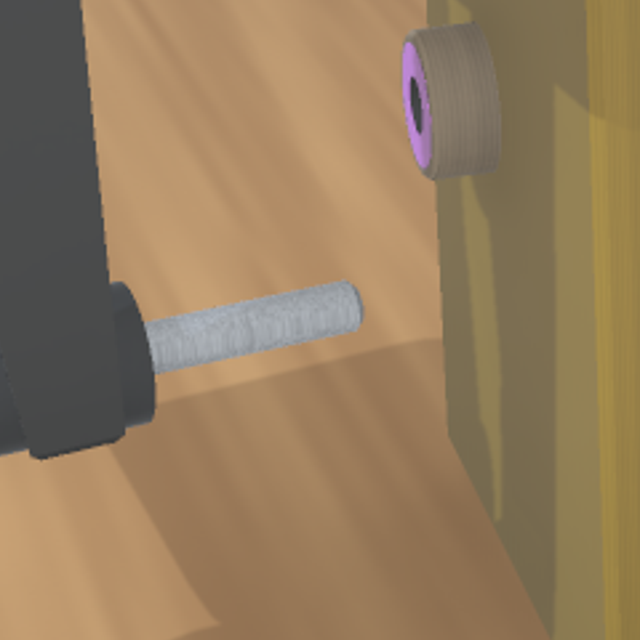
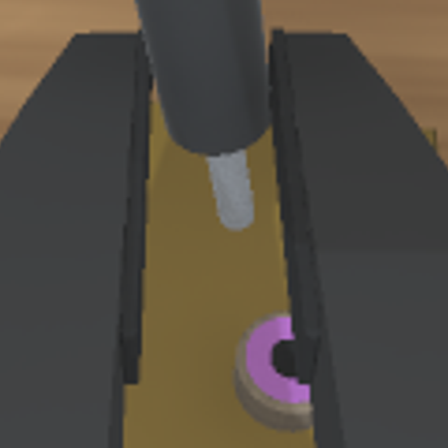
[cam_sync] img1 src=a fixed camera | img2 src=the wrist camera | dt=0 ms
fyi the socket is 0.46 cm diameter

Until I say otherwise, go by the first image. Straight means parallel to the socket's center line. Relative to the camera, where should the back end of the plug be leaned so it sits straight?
Away from the camera
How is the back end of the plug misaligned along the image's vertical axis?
Tilted down
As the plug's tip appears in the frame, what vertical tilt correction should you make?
Tip tilted down
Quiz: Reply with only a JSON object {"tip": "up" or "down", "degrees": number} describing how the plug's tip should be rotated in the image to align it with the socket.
{"tip": "down", "degrees": 4.0}
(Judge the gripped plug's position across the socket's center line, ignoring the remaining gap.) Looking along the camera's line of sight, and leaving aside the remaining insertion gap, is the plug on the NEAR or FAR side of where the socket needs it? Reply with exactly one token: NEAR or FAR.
NEAR
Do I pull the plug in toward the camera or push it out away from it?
Push it out away from the camera, 1.4 mm.
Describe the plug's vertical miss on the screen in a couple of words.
Too far down
